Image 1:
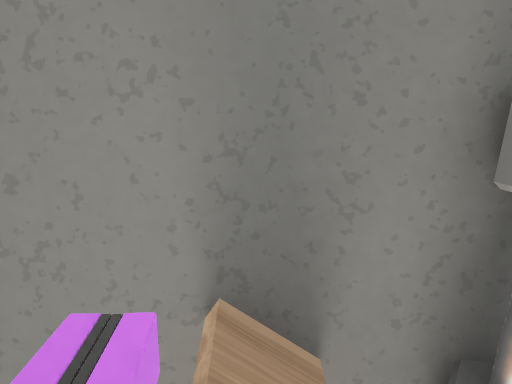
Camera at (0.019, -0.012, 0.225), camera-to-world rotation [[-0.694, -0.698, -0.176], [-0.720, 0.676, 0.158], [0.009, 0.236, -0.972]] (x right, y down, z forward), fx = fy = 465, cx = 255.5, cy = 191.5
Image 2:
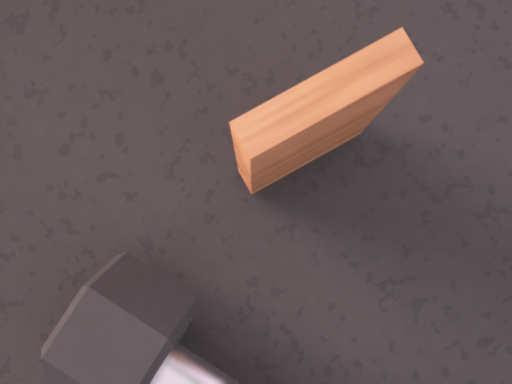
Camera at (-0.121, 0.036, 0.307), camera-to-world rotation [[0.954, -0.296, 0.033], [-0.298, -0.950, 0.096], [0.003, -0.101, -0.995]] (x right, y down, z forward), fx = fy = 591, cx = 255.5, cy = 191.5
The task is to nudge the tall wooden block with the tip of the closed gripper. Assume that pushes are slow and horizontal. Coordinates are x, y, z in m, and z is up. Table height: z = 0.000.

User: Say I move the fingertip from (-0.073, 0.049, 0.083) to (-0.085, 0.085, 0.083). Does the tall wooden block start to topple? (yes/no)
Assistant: yes
